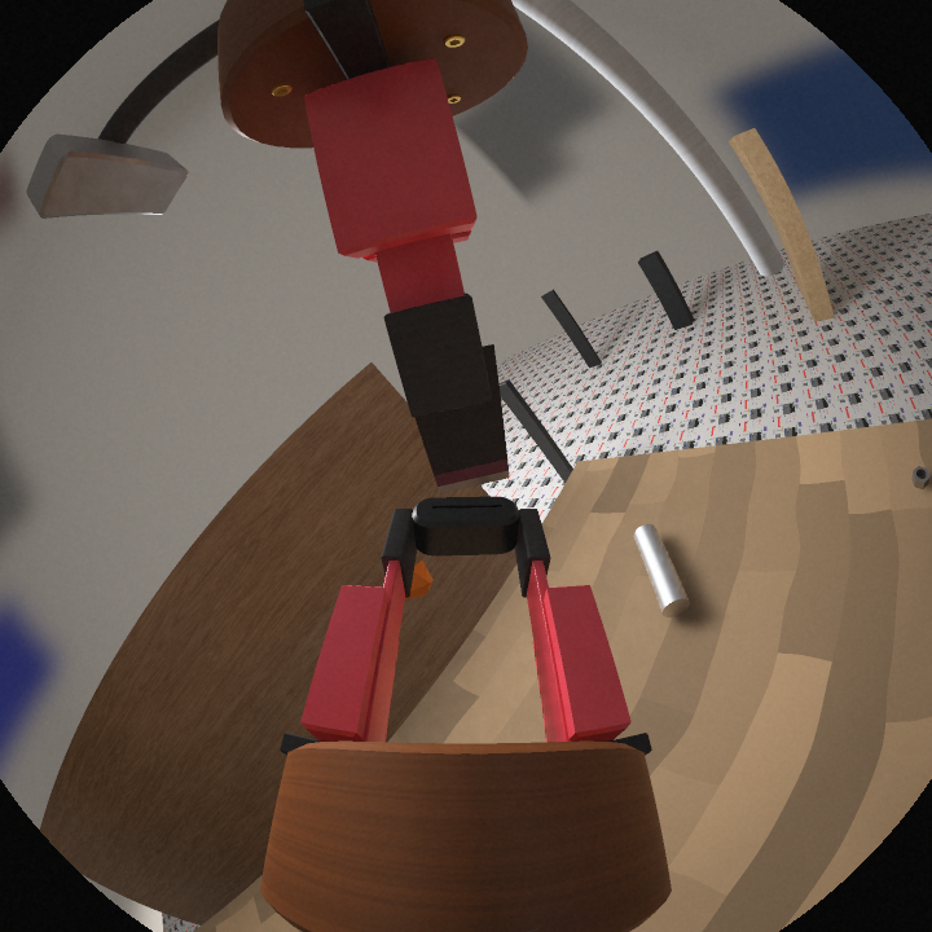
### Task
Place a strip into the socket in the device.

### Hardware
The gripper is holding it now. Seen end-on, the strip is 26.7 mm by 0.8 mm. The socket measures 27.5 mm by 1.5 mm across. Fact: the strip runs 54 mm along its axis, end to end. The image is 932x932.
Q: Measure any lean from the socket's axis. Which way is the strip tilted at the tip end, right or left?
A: Right
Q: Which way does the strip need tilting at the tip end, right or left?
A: Left
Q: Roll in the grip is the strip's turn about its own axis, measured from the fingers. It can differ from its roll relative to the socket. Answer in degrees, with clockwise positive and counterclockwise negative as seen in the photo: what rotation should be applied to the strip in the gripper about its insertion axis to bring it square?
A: +4°
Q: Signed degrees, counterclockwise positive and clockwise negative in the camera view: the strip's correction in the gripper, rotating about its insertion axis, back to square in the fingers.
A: -4°
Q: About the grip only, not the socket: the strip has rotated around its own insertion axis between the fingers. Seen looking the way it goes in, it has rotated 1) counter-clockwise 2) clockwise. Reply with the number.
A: 1
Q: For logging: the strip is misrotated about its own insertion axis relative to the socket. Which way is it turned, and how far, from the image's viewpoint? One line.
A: counterclockwise 6 degrees
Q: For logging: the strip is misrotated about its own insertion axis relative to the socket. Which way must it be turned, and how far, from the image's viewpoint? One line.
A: clockwise 6 degrees
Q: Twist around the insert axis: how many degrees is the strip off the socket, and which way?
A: 6°, counterclockwise
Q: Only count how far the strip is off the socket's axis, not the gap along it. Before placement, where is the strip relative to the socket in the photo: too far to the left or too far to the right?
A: It's too far to the right.
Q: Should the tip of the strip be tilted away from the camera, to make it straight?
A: No
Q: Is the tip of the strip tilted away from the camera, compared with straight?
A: Yes
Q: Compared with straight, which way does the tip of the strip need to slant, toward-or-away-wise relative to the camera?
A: Toward the camera
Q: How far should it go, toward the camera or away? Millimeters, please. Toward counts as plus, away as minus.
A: -2 mm
